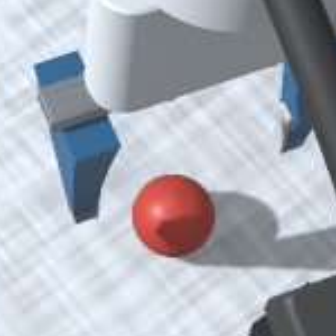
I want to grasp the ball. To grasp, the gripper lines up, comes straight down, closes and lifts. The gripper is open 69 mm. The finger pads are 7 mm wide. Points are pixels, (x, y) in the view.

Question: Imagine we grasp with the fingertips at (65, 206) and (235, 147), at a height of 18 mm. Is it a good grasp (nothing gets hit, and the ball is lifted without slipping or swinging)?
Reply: No
